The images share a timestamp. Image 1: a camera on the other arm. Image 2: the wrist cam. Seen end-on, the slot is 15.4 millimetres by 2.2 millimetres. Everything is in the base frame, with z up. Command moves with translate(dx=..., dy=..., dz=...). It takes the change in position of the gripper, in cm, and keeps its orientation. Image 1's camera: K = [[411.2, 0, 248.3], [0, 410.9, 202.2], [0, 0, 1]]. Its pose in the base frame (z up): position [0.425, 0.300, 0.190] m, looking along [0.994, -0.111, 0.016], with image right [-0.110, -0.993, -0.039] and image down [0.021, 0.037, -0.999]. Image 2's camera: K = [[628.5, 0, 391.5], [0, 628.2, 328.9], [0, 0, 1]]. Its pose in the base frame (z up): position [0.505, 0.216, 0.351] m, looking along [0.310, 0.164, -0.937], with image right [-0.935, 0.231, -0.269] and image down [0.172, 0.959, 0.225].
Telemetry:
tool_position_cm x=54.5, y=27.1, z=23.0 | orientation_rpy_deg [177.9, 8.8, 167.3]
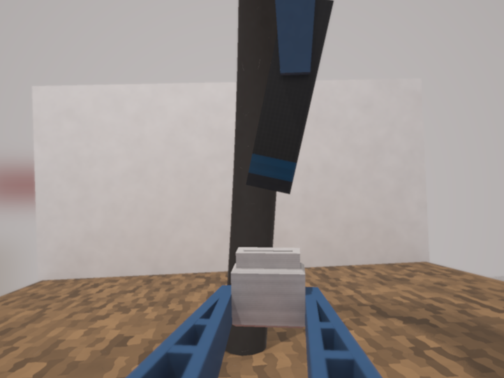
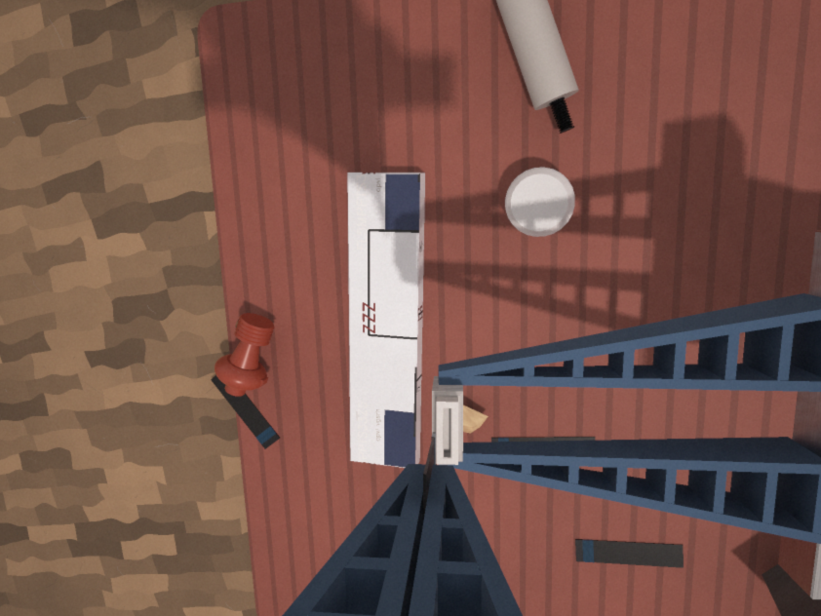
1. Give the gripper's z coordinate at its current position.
23.0 cm

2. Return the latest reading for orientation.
[177.9, 8.8, 167.3]

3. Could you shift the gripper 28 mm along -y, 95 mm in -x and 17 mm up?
translate(dx=-9.5, dy=-2.8, dz=1.7)
